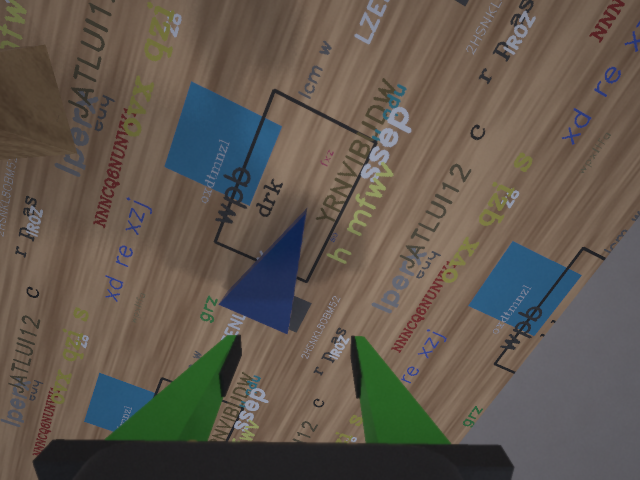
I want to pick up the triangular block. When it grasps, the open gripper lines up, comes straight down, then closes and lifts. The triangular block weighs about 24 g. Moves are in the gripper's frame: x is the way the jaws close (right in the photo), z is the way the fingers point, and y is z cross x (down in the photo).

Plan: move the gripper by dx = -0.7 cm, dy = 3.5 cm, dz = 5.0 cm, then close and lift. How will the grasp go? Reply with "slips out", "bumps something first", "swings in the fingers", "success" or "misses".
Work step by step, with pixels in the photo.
Open fingertips: (255, 341) and (328, 342)
Their height above the table: 1.2 cm
Way in: clear.
Between the pads: nothing. They close 0.5 cm to the side of it.
Answer: misses
